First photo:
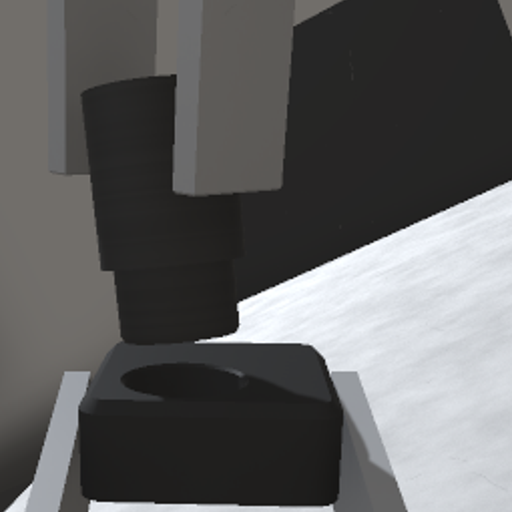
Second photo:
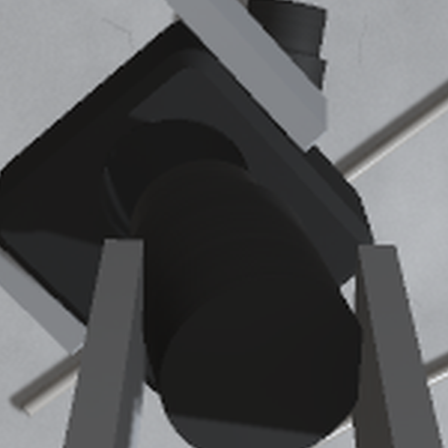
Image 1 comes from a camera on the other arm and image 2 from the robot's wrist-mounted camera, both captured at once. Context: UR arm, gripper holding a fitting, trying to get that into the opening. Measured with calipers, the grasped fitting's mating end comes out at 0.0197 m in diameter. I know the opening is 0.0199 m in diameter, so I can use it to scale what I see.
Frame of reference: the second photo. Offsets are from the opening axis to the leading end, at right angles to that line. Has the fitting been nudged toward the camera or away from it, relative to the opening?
Away from it
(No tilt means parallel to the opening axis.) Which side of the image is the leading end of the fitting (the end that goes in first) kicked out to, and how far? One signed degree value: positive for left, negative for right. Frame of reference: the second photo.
9°
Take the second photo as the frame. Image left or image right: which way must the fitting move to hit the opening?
Image left
